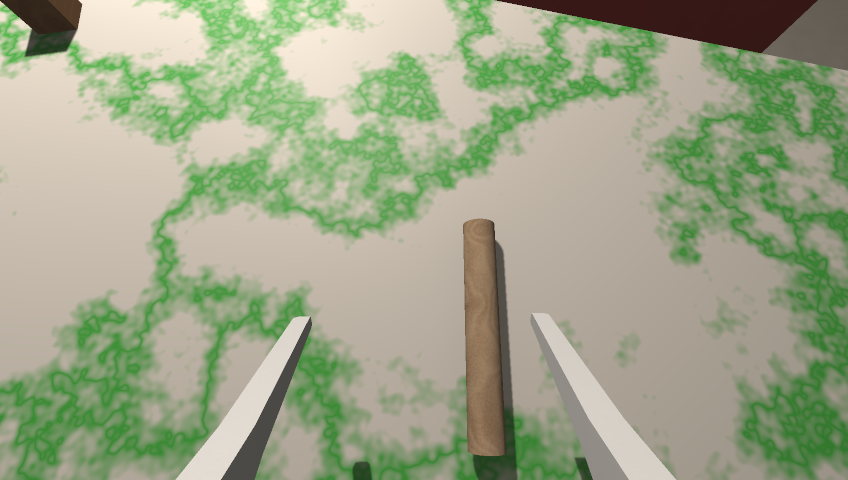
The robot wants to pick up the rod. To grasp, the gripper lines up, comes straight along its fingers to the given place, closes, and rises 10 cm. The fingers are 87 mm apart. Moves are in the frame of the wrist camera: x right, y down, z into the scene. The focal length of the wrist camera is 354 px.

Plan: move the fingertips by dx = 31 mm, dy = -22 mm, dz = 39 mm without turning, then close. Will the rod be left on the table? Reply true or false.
true
